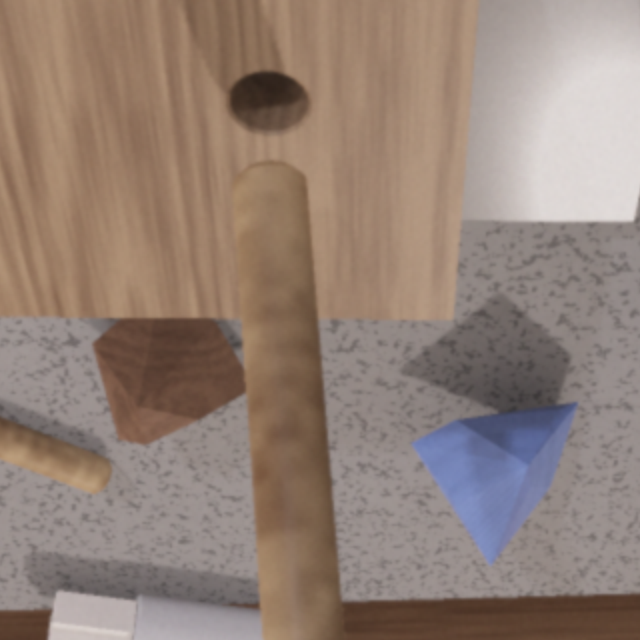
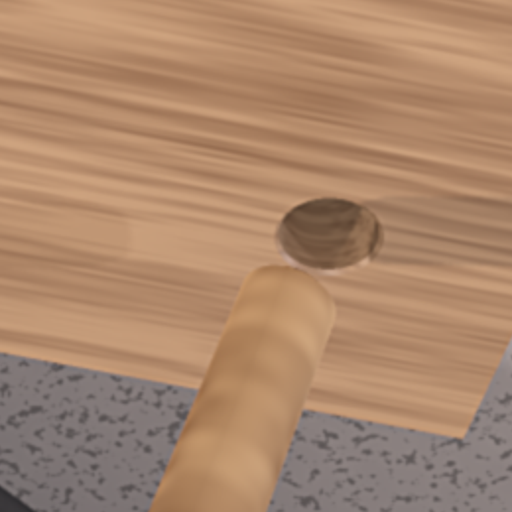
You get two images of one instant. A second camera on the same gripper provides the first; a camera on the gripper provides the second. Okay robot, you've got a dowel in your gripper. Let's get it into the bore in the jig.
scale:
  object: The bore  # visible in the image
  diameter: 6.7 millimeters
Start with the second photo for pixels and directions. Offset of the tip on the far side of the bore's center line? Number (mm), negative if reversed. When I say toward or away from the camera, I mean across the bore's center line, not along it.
-1
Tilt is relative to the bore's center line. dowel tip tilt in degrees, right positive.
18
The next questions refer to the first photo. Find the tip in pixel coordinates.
[269, 173]
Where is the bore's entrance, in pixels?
[269, 104]
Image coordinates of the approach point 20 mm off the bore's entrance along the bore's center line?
[258, 284]
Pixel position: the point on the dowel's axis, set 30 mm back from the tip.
[294, 518]
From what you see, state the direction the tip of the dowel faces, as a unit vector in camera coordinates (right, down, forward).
[-0.09, -0.95, 0.30]
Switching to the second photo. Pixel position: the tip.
[292, 290]
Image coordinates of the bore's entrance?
[328, 237]
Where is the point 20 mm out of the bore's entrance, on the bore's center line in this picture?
[348, 483]
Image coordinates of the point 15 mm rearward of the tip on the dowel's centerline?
[222, 472]
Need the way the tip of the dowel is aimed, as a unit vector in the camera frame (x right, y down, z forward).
[0.38, -0.54, 0.75]
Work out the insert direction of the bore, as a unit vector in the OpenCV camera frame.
[0.08, -0.55, 0.83]
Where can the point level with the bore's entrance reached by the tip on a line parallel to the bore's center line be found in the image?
[289, 230]
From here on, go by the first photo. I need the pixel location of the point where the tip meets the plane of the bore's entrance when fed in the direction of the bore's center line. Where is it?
[271, 127]
